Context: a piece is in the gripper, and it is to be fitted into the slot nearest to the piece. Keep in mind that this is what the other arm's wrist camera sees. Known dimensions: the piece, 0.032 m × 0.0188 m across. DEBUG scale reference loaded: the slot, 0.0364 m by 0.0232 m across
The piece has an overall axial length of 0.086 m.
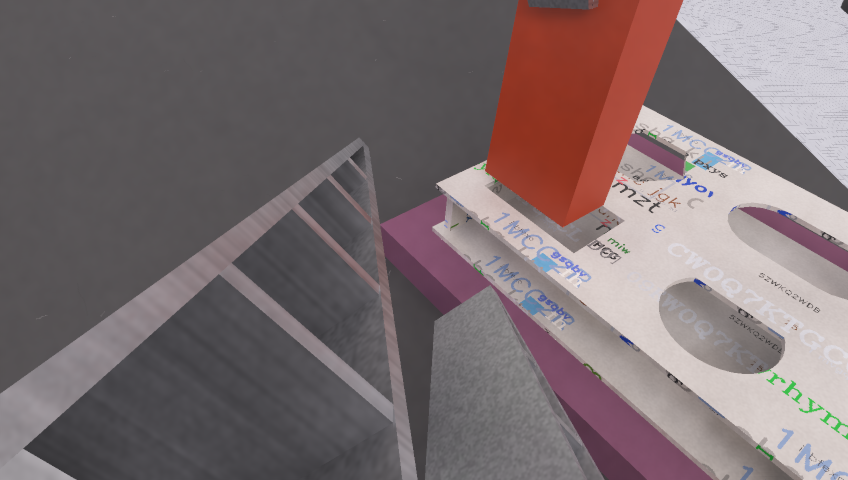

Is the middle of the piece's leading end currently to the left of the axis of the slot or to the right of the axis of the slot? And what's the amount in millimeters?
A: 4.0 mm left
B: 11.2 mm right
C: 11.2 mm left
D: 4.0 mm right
A
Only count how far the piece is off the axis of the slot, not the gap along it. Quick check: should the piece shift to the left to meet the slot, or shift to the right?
It should shift to the right.
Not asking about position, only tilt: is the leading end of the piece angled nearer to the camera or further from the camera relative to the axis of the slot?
Nearer
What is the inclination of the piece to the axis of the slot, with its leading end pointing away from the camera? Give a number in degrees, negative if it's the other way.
-3
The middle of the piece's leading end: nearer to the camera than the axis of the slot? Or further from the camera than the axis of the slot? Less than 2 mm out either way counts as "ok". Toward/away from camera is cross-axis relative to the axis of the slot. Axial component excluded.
Further
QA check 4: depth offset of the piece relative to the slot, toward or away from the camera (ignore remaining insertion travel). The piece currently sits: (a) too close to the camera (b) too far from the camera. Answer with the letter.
b
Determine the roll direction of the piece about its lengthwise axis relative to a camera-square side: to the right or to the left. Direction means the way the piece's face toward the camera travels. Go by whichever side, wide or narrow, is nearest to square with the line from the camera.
Left
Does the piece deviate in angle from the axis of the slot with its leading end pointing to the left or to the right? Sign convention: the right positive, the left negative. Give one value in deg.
-1
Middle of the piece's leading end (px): (542, 189)
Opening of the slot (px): (552, 202)
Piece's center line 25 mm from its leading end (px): (563, 116)
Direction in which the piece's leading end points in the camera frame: [-0.09, 0.74, 0.67]
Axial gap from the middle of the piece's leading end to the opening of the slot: 2.3 mm
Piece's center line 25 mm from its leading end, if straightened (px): (560, 117)
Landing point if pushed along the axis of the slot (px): (541, 194)
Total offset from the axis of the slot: 4.7 mm
